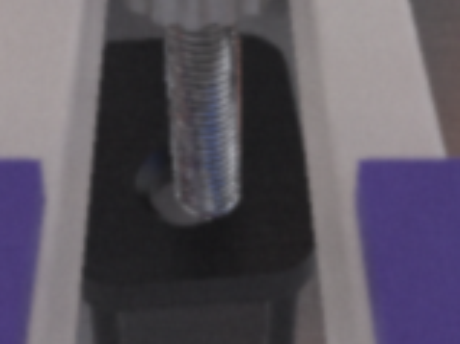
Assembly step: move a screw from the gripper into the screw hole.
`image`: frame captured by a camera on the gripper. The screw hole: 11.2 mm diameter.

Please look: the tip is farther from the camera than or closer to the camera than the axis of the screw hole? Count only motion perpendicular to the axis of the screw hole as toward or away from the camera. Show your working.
Tip at (207, 190), screw hole at (184, 182)
Gap along the axis ≈ 2.6 mm
Pushed straight in, it lands at (208, 201)
Its miss has a component of 19.0 px closer to the camera
Scale that way ≈ 5.43 px/mm
Offset = 19.0 / 5.43 = 3.5 mm
Final answer: closer
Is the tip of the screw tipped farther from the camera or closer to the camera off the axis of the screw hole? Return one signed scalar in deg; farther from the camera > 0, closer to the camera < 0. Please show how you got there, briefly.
If it were straight, the screw would be seen about 37° from end-on
It's seen about 31° from end-on
Its tail end leans 37 - 31 = 6° closer to the camera, so its tip points farther from the camera
Final answer: 6
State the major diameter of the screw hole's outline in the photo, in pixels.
72 px
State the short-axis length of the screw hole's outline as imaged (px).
59 px
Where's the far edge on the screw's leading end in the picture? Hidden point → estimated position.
(206, 163)
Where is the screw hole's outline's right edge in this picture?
(220, 181)
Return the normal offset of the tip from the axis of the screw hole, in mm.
5.0 mm
